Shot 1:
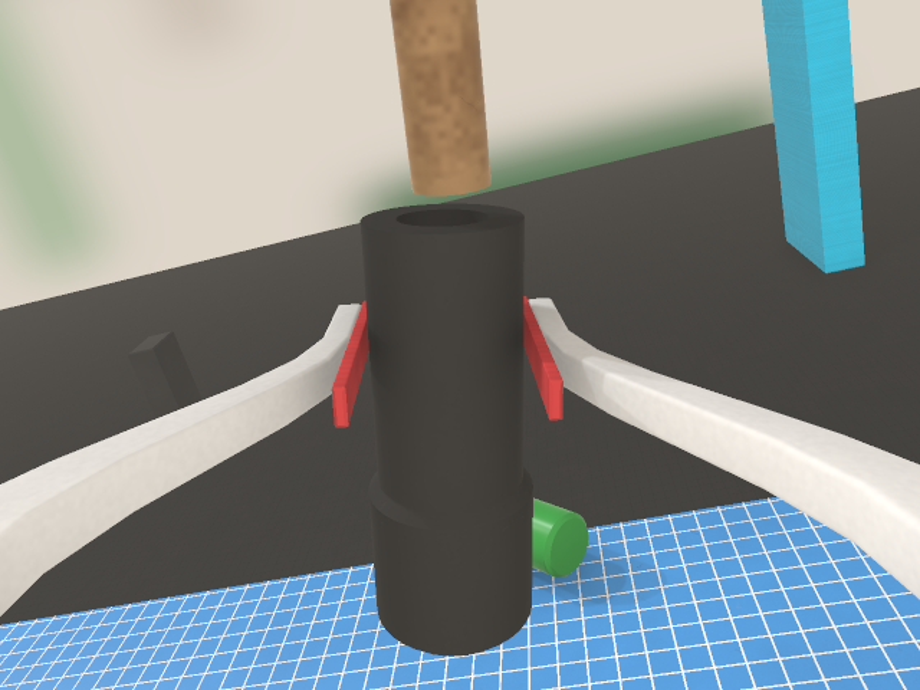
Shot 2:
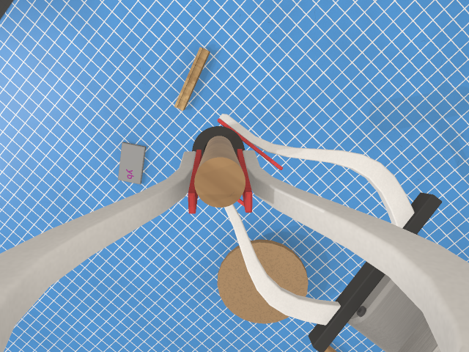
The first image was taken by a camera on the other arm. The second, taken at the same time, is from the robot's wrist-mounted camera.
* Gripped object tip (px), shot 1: x=451, y=186
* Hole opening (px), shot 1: x=442, y=217
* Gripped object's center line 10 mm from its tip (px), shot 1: x=443, y=109
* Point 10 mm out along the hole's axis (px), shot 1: x=440, y=140
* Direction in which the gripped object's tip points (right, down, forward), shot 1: [0.10, 0.91, 0.39]
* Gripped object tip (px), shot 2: x=219, y=149
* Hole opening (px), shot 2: x=218, y=152
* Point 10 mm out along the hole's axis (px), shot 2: x=218, y=152
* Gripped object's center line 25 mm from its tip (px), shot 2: x=219, y=155
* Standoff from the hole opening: 3.9 mm
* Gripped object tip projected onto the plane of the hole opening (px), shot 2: x=219, y=149
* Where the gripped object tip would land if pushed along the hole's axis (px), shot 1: x=452, y=216
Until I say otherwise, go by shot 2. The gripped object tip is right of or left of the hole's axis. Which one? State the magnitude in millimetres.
0.3 mm right
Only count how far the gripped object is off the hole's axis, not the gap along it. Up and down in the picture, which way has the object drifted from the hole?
Up
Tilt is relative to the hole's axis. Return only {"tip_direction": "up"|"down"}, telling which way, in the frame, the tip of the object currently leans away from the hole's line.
{"tip_direction": "up"}
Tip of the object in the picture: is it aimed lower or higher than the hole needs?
higher
